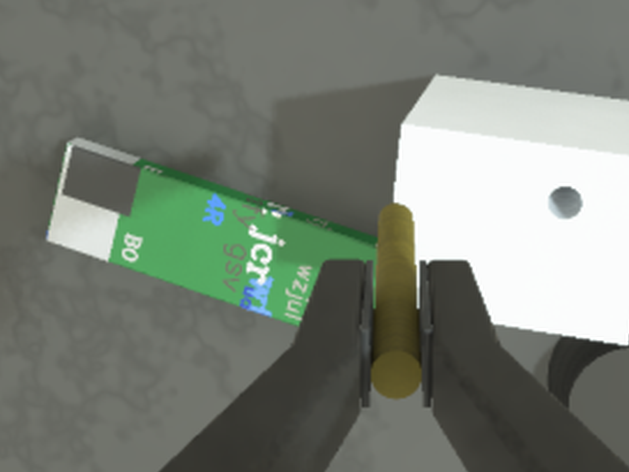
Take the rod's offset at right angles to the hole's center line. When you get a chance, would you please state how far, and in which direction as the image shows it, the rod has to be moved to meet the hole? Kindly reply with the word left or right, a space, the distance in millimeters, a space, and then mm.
right 33.3 mm

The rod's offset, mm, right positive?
-33.3 mm

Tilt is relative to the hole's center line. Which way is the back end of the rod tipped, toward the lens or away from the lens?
Toward the lens

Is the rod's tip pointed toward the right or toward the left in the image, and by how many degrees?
Toward the left, 9°

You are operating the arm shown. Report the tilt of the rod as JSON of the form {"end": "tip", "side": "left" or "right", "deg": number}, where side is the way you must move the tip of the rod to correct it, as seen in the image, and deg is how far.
{"end": "tip", "side": "right", "deg": 9}
